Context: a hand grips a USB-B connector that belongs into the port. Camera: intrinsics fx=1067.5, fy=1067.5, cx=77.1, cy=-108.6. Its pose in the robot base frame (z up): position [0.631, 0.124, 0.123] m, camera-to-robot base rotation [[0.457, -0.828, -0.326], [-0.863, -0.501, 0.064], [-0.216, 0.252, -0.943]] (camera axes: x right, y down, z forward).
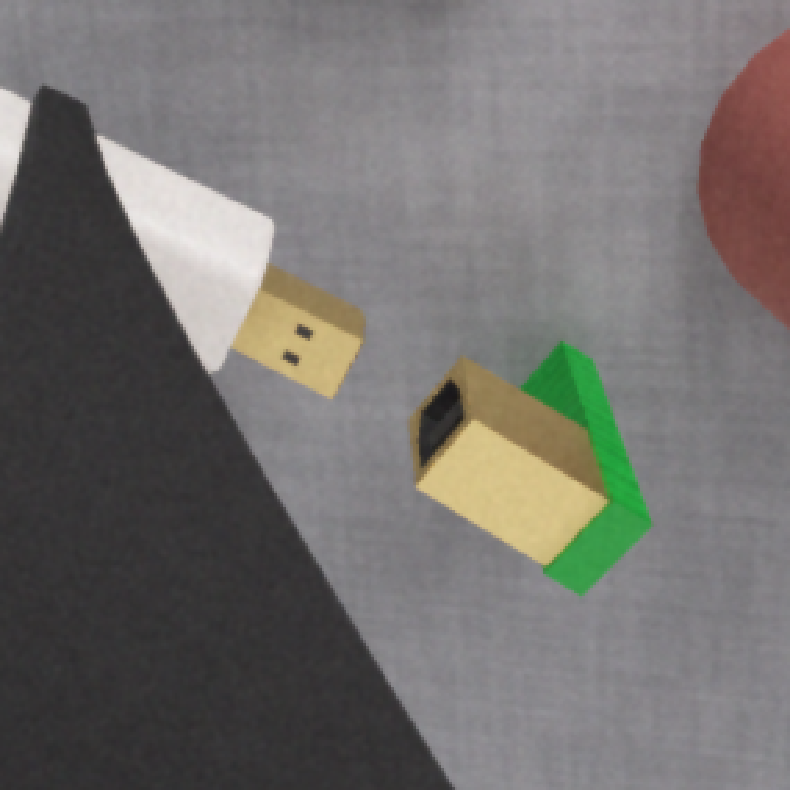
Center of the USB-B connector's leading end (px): (350, 349)
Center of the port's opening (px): (439, 419)
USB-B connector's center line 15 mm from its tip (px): (220, 284)
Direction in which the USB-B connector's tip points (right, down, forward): [0.90, 0.40, -0.19]
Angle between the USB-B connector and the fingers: 108.9 degrees
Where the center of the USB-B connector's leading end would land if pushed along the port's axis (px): (458, 414)

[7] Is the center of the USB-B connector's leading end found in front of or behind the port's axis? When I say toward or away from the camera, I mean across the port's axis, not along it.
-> In front

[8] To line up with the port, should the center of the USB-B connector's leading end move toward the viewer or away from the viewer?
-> Away

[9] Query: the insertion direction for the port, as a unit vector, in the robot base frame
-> [0.00, -1.00, 0.00]

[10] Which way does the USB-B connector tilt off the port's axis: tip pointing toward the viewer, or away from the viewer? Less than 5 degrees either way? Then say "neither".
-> Toward

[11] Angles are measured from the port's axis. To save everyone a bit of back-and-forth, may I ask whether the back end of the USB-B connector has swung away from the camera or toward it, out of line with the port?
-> Away

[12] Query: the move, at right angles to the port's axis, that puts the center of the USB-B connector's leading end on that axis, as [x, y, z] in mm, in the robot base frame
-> [-3.1, 0.0, -2.1]

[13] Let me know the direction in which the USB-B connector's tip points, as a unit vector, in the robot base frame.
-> [0.14, -0.99, 0.08]

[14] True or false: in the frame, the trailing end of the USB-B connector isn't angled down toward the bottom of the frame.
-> False

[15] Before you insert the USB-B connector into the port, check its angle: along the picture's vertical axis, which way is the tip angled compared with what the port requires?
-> Up

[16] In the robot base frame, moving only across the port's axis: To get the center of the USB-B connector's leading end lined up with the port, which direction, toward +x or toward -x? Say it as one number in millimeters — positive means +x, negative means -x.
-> -3

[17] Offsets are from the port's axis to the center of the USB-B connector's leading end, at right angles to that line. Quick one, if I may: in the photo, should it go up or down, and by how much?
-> Down, 1 mm

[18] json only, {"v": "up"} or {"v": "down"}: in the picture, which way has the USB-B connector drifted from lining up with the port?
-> {"v": "up"}
